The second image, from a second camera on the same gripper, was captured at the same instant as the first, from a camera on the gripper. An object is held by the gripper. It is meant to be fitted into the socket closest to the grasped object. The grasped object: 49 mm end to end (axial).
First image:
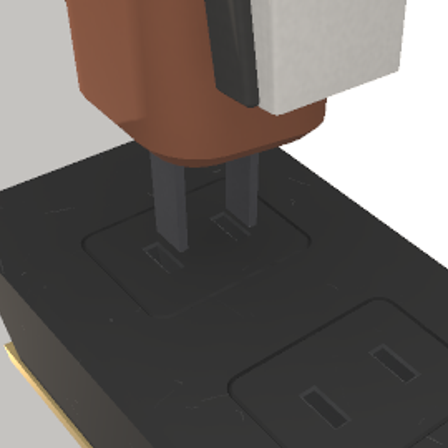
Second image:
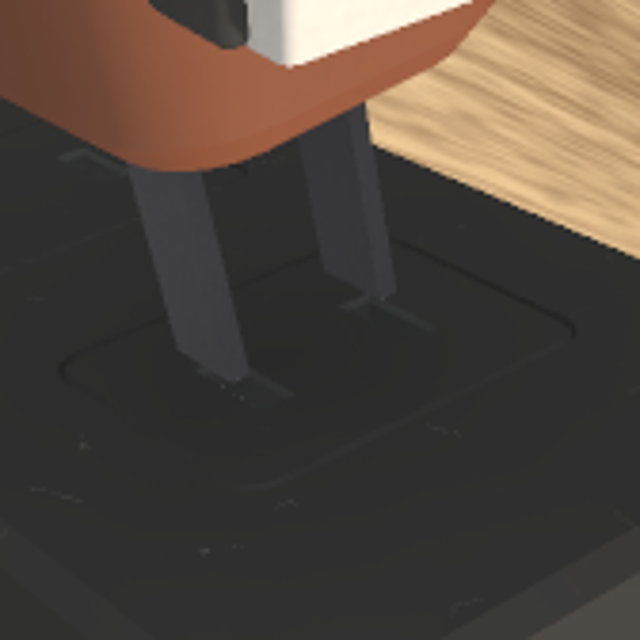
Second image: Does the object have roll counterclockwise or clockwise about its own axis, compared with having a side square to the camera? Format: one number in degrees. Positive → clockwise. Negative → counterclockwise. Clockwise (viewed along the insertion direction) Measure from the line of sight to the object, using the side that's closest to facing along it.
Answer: -31
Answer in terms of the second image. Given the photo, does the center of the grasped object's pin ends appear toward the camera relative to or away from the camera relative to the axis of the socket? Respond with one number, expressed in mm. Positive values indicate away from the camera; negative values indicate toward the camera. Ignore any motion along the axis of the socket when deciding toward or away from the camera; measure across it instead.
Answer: 0
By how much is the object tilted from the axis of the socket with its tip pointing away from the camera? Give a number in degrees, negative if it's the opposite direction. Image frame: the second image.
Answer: 3
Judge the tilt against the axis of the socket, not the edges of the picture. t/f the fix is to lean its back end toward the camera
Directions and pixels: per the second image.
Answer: false
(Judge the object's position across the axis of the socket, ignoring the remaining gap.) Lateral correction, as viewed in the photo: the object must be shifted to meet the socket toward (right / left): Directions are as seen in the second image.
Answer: Right
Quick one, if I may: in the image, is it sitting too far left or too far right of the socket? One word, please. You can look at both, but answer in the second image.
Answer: left
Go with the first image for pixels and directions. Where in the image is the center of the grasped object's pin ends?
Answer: (207, 229)
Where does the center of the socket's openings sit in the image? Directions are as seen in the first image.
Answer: (197, 241)
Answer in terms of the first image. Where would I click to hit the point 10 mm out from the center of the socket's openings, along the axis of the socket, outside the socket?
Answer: (189, 185)
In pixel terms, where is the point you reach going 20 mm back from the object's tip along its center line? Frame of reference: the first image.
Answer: (204, 101)
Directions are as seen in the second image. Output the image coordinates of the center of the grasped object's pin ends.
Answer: (289, 324)
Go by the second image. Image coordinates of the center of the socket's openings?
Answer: (317, 348)
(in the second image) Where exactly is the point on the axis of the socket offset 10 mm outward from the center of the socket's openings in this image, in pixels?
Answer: (302, 208)
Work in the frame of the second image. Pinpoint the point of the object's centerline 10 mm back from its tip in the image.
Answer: (258, 186)
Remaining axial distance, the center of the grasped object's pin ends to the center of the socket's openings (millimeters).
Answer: 2 mm
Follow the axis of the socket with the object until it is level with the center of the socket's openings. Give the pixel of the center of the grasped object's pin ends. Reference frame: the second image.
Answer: (292, 352)
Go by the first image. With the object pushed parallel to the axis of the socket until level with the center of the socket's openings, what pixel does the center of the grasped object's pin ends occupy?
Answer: (209, 240)
